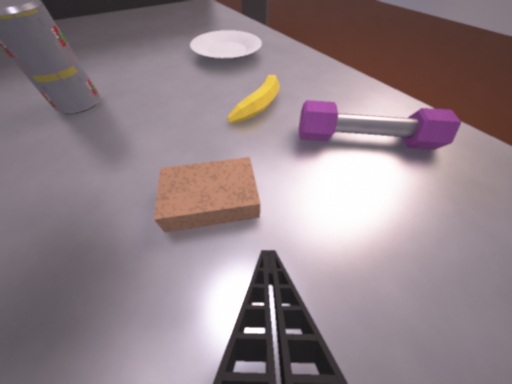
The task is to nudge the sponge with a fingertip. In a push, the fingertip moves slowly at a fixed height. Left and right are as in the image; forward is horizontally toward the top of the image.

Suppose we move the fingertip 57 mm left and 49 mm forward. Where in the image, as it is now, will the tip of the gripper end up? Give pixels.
(206, 204)

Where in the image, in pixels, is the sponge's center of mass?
(209, 192)

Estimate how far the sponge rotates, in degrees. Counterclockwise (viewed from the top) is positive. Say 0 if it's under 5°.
-13
